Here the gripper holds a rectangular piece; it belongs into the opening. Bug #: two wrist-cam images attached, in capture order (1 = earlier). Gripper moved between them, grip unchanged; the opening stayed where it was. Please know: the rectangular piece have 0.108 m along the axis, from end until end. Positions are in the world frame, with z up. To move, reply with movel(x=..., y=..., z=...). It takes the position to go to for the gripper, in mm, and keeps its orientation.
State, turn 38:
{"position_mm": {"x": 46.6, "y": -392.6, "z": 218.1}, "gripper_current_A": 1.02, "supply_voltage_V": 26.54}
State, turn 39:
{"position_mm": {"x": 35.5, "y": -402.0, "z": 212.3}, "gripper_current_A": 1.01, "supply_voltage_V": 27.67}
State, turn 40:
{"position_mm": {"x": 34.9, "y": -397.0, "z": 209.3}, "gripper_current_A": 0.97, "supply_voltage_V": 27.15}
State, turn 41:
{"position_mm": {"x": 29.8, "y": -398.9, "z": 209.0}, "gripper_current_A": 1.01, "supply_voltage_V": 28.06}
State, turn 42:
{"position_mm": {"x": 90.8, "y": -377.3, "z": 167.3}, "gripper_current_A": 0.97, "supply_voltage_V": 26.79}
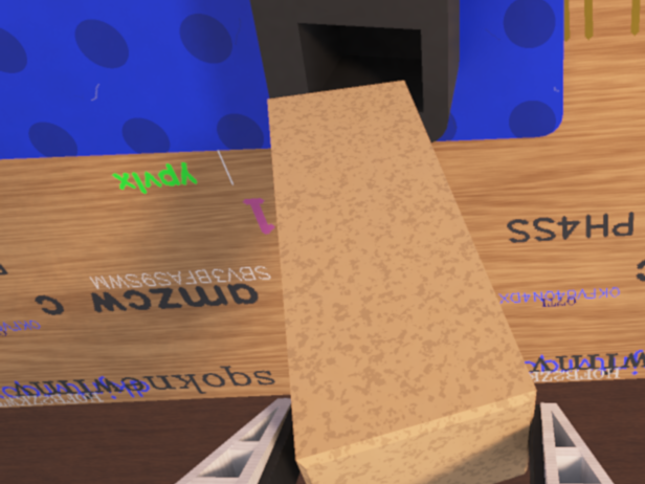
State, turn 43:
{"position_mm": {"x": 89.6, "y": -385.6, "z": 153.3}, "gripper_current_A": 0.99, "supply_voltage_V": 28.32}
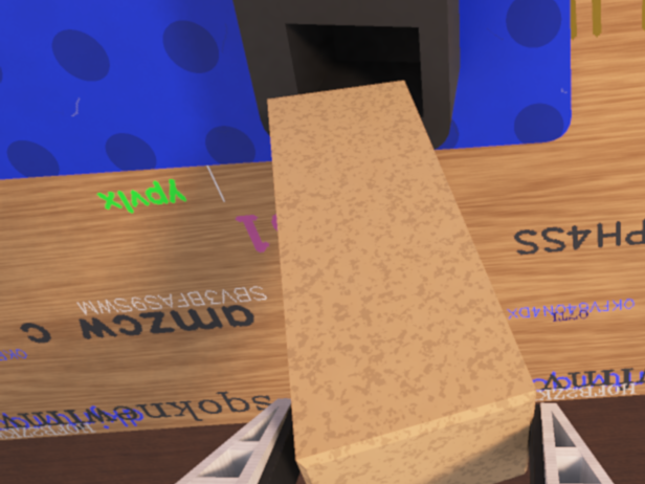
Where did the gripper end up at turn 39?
{"x": 35.5, "y": -402.0, "z": 212.3}

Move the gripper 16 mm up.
movel(x=89.6, y=-385.6, z=169.3)
